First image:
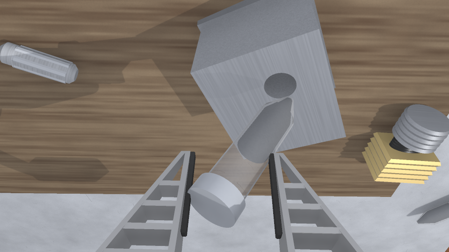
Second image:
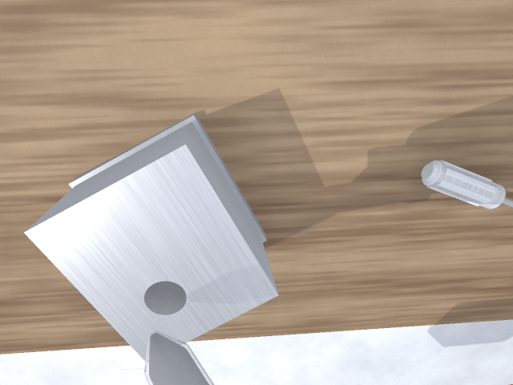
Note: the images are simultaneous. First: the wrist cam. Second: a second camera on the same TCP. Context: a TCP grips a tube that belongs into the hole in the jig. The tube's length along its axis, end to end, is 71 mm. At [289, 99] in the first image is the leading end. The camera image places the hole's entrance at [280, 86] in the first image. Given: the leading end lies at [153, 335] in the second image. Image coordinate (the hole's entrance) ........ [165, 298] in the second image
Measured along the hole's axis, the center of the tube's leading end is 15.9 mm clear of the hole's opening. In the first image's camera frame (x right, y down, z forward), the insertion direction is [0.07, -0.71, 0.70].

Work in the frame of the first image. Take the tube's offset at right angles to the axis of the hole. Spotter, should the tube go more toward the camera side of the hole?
No

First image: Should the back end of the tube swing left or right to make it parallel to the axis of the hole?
right

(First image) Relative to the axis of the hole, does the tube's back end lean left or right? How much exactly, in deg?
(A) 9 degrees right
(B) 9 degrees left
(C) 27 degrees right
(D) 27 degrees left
D

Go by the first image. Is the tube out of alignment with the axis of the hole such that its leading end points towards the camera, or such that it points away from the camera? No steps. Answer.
away
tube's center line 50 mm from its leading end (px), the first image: [239, 167]
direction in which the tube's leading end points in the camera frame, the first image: [0.52, -0.59, 0.61]
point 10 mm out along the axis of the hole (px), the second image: [162, 315]
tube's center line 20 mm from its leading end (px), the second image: [174, 372]
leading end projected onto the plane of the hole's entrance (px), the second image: [159, 307]
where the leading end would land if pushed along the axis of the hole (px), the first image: [287, 80]

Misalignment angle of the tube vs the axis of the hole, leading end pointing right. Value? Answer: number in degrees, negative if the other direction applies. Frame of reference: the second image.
-26

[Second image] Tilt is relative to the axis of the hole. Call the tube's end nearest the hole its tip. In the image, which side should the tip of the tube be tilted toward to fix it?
Right
